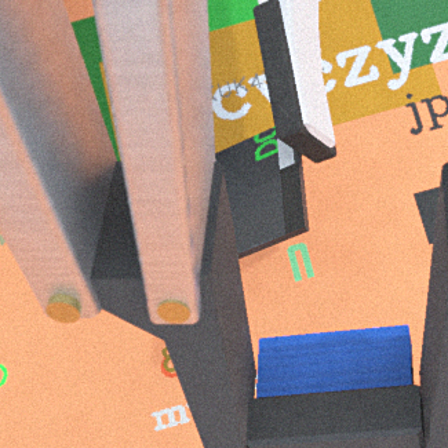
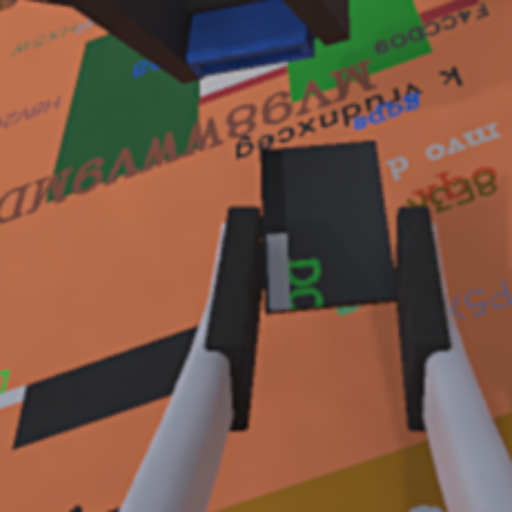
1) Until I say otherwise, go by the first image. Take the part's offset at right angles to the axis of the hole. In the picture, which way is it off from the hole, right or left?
left
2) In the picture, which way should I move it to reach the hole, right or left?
right
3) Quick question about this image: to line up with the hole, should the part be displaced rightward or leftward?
It should be displaced rightward.
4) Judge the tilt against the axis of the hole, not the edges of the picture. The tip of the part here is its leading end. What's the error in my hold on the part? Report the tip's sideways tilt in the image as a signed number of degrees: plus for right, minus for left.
5°
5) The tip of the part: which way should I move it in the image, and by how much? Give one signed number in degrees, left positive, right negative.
5°
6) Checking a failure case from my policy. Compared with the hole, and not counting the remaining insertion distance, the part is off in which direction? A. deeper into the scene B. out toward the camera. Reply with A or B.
A
